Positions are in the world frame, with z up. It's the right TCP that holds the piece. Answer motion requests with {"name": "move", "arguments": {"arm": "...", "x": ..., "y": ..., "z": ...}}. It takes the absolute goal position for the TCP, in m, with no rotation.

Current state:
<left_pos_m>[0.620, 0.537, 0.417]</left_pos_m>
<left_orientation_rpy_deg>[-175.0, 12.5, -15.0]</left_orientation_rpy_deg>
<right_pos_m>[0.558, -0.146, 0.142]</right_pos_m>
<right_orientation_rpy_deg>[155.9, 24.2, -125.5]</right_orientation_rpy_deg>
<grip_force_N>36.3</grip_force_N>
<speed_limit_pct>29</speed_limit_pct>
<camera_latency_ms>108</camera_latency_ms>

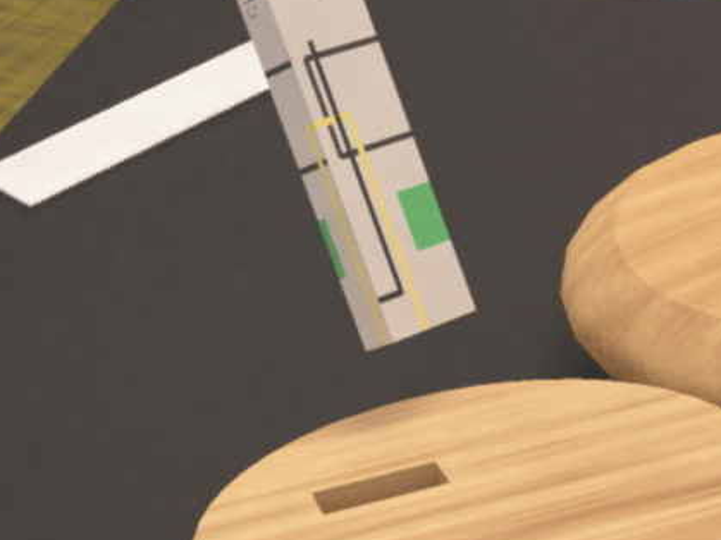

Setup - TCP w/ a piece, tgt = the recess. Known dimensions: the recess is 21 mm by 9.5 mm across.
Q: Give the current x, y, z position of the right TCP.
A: [0.558, -0.146, 0.142]
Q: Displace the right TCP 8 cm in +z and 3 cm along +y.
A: {"name": "move", "arguments": {"arm": "right", "x": 0.558, "y": -0.116, "z": 0.222}}
